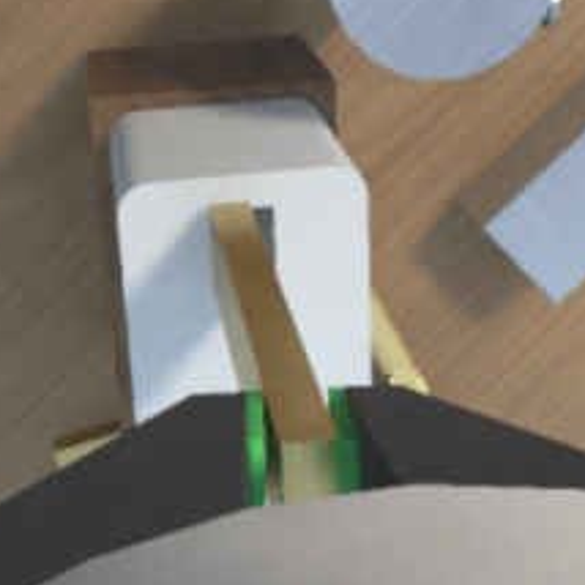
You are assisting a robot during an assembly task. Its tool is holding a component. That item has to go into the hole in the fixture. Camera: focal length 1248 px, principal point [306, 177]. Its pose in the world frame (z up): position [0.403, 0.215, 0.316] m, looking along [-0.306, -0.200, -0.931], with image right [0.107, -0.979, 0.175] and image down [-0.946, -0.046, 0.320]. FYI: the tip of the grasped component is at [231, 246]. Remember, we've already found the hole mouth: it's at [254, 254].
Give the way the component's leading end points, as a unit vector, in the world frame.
[0.01, 0.00, -1.00]

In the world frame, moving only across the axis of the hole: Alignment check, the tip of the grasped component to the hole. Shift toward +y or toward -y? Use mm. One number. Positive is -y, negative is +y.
4.8

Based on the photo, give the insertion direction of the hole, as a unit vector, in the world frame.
[0.00, 0.00, -1.00]

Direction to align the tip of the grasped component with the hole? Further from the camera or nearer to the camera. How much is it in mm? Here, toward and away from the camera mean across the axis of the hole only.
further, 3.6 mm

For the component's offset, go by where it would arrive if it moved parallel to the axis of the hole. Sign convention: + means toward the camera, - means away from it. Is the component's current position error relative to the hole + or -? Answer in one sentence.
The error is +.

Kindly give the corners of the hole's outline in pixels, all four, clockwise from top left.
[229, 209], [273, 205], [278, 297], [234, 301]

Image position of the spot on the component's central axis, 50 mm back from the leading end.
[270, 371]

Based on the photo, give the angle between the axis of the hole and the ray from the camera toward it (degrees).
24°

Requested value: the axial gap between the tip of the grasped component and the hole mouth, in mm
1.4 mm

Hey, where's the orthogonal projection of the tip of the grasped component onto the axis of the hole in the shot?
[255, 256]

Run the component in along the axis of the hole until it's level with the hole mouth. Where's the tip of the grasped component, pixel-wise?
[230, 244]

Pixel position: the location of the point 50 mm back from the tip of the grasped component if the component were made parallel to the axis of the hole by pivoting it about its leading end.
[270, 368]
